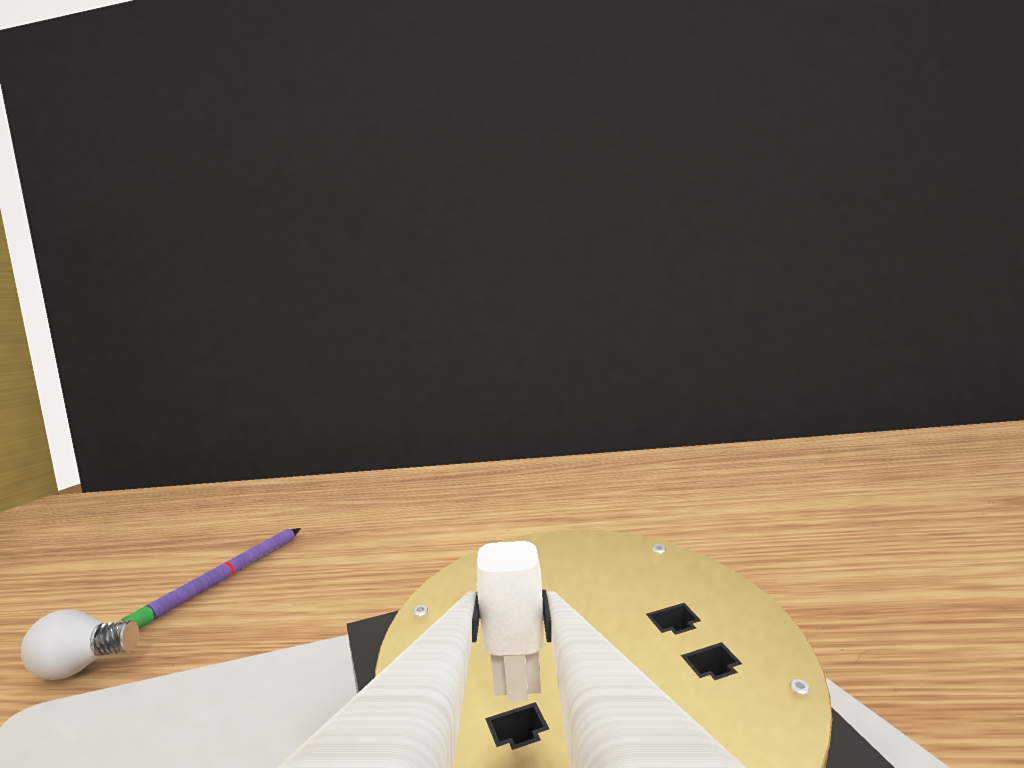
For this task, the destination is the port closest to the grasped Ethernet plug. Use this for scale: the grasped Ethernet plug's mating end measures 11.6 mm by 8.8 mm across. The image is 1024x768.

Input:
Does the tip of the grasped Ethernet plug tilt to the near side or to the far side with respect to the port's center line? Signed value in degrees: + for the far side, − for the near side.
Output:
1.1
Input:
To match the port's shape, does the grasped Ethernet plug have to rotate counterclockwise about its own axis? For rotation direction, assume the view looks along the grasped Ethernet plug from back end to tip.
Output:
yes
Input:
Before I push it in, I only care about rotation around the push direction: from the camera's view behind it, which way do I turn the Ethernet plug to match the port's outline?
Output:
Counterclockwise
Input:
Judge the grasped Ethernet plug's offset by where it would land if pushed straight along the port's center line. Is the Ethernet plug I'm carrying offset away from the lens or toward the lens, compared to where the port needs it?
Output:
It's offset away from the lens.
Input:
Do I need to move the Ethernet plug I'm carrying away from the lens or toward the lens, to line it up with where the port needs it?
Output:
I need to move it toward the lens.
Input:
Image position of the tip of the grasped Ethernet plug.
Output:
[517, 684]
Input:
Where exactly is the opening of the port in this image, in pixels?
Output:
[517, 723]
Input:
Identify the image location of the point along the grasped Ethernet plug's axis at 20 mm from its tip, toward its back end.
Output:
[512, 621]
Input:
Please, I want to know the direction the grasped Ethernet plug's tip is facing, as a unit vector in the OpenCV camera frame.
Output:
[0.07, 0.93, 0.37]
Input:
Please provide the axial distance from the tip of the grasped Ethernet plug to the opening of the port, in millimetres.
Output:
12.1
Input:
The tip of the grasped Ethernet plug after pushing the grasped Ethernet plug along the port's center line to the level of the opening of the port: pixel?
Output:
[519, 720]
